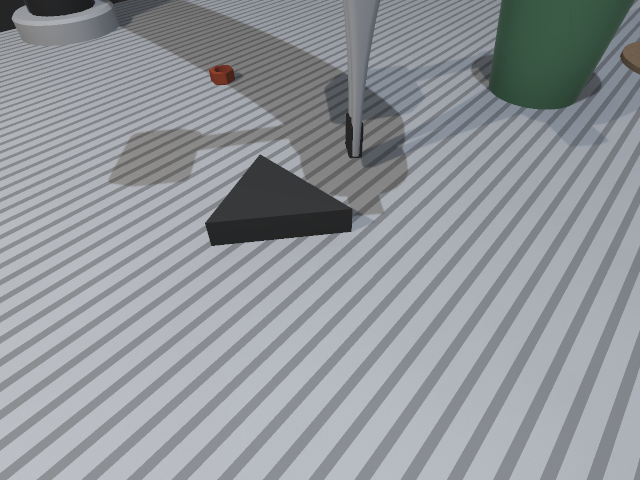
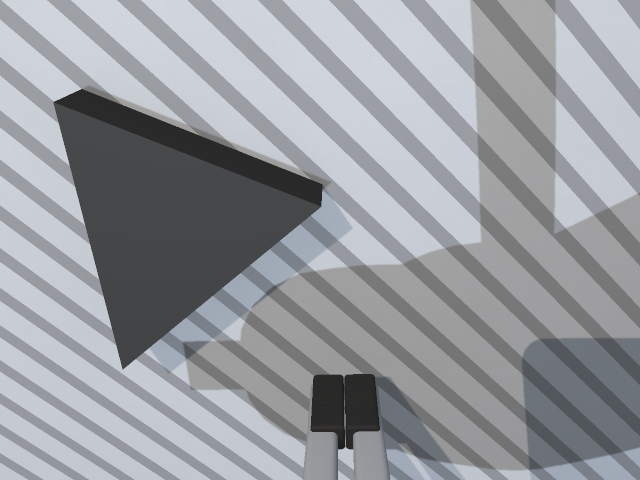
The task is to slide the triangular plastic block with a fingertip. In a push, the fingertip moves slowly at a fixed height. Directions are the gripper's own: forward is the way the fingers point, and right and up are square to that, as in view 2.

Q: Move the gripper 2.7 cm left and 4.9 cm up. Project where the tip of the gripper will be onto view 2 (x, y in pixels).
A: (215, 205)

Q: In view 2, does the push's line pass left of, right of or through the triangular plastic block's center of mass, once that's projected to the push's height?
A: Right of it

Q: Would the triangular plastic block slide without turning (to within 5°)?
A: No.
